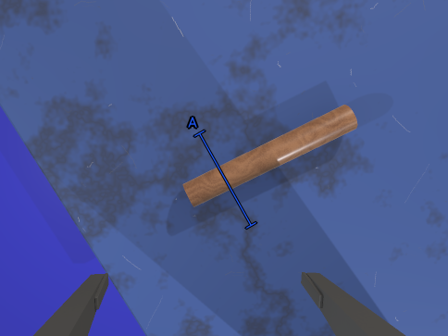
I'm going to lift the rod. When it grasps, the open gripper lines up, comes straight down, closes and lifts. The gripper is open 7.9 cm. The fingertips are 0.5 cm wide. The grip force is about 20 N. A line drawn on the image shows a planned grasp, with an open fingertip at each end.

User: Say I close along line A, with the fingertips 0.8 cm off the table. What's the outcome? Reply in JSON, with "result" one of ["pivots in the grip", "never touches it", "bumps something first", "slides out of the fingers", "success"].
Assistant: {"result": "success"}
